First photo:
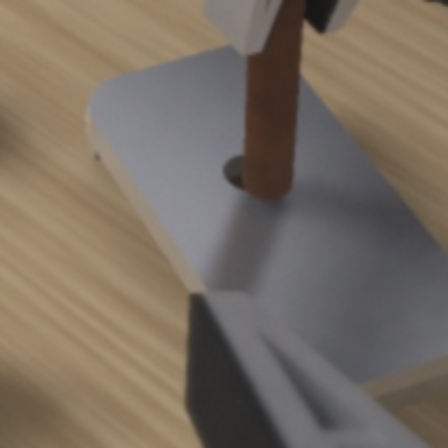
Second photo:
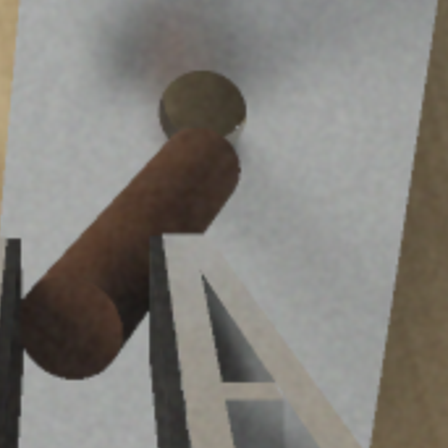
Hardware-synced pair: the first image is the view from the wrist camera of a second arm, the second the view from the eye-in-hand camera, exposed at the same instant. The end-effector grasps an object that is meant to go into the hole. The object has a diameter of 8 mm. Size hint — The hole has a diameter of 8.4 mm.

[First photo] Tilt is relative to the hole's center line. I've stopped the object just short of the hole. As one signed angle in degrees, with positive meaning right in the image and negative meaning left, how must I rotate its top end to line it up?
7°

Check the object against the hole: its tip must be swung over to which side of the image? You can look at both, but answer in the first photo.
Left

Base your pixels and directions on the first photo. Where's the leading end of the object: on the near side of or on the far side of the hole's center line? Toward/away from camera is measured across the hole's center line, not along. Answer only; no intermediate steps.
near side

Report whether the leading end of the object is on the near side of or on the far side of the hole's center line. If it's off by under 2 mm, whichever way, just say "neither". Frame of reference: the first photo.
near side

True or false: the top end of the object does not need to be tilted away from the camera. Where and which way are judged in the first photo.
False

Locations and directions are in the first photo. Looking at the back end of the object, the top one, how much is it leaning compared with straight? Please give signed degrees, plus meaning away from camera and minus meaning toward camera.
-5°
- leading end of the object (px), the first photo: [267, 181]
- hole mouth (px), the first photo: [248, 173]
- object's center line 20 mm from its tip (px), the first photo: [271, 97]
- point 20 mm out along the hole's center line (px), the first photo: [268, 85]
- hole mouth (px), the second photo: [202, 113]
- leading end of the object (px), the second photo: [199, 168]
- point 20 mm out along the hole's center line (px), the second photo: [186, 174]
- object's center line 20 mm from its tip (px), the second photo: [149, 229]
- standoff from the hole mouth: 2.5 mm
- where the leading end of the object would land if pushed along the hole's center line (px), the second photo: [201, 160]
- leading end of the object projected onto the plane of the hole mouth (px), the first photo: [265, 191]
